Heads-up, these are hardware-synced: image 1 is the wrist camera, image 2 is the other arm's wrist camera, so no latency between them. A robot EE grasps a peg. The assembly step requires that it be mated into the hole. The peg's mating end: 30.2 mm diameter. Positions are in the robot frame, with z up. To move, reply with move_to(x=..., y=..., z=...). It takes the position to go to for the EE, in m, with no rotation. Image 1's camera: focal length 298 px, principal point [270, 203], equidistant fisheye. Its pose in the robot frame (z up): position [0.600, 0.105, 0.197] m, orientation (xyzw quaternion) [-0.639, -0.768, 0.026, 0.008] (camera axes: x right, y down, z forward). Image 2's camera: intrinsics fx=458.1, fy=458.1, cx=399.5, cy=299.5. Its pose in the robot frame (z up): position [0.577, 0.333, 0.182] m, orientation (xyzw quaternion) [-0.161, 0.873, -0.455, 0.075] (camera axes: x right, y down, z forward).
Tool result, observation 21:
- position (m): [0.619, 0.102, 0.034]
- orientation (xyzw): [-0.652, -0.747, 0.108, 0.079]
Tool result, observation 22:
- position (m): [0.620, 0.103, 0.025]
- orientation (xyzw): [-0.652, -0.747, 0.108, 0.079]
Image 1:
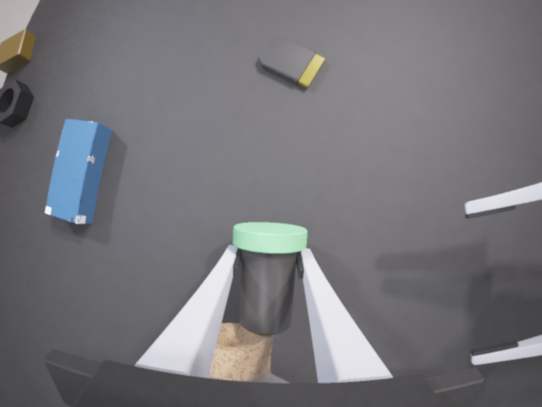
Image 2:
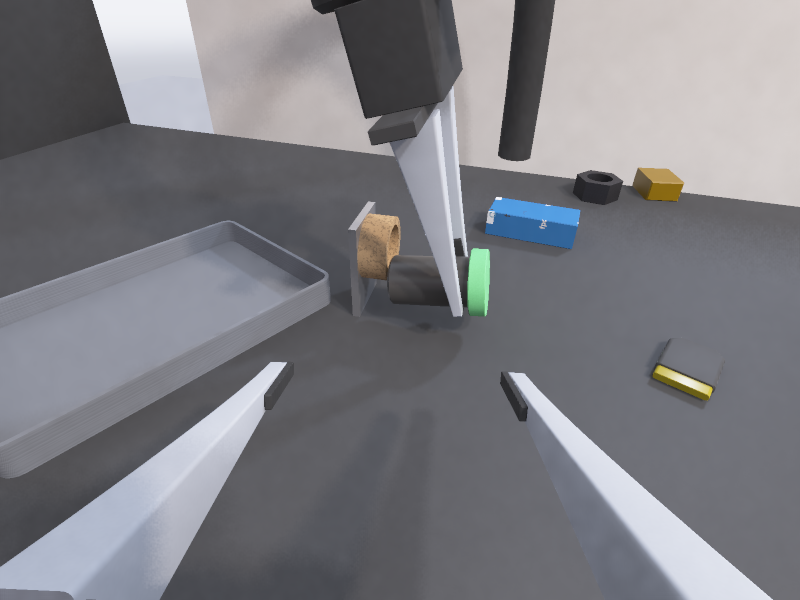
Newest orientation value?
[-0.652, -0.747, 0.108, 0.079]
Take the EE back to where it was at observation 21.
move_to(x=0.619, y=0.102, z=0.034)
